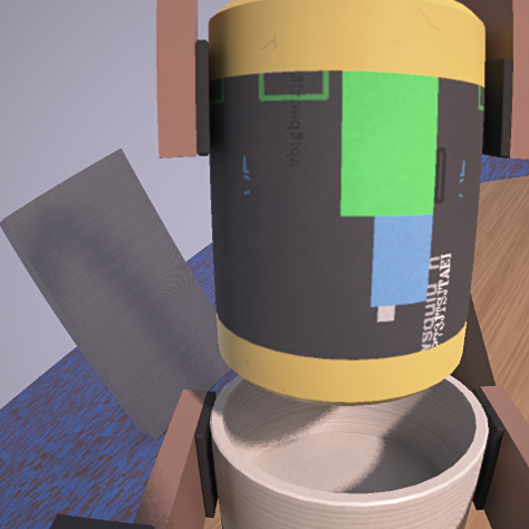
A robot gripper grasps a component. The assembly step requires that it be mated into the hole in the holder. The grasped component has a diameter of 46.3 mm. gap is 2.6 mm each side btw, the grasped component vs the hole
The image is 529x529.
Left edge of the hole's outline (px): (225, 401)
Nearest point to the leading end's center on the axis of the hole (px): (353, 348)
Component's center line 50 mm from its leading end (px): (346, 75)
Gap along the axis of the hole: 0.0136 m

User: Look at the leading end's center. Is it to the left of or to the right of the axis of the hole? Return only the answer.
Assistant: Left

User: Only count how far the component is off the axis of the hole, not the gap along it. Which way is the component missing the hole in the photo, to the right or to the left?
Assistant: It's missing it to the left.
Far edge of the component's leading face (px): (343, 307)
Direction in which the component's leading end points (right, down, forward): [0.00, 0.95, 0.31]
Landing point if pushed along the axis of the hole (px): (338, 406)
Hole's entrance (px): (350, 408)
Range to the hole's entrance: 10.4 cm
